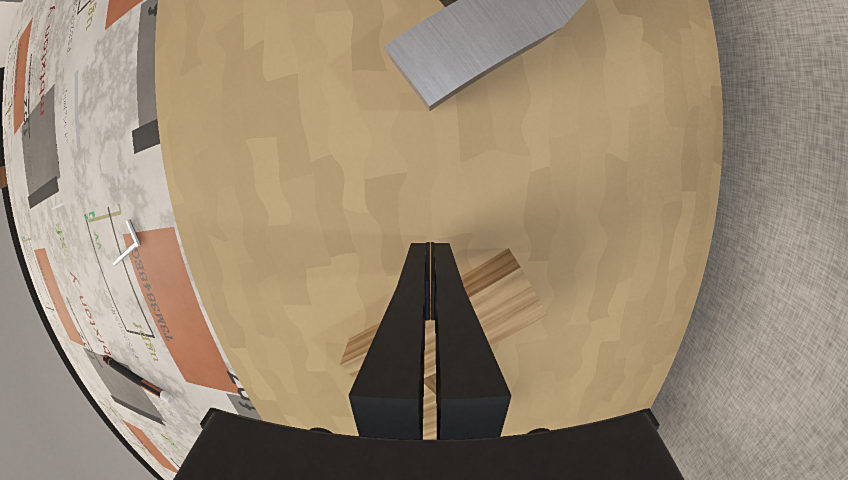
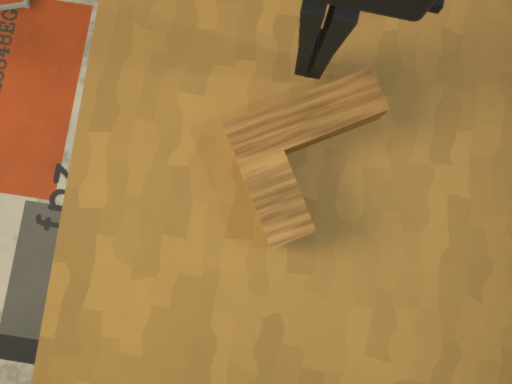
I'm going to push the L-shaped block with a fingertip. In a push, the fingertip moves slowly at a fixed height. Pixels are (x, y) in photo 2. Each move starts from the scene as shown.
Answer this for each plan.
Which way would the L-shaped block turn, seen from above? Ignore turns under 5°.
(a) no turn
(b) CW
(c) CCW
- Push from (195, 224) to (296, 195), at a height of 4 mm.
c
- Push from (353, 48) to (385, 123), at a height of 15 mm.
b
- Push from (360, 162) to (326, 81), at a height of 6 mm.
c
